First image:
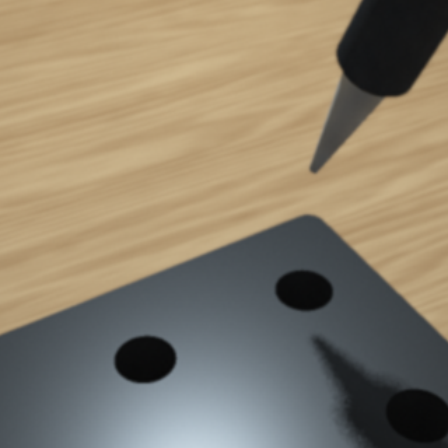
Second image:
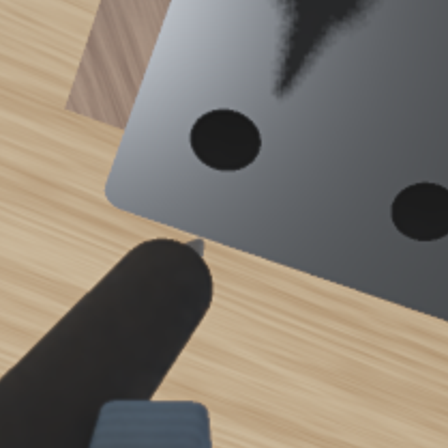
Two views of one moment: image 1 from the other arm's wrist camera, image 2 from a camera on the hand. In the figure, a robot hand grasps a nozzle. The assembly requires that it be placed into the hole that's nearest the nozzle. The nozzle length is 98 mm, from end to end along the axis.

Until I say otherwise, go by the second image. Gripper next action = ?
Swing the nozzle's rear end 7° right and 19° away from the camera, pivoting on its tip. Then push it straight in.
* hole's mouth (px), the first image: [304, 290]
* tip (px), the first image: [313, 169]
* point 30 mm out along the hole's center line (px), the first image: [317, 175]
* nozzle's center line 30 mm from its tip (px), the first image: [390, 39]
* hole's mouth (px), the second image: [225, 140]
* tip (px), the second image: [199, 243]
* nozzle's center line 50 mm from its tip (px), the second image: [116, 345]
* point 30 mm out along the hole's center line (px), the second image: [201, 235]
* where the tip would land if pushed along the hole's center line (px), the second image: [223, 146]
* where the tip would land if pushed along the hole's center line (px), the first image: [300, 286]

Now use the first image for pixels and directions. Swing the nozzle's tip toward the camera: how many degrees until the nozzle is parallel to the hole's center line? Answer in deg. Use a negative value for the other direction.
8

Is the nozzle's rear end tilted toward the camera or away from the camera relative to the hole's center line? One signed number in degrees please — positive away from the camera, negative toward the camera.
-8

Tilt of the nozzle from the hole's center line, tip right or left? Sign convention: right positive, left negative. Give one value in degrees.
-18

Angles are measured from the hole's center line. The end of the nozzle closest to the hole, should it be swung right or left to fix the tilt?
It should be swung right.
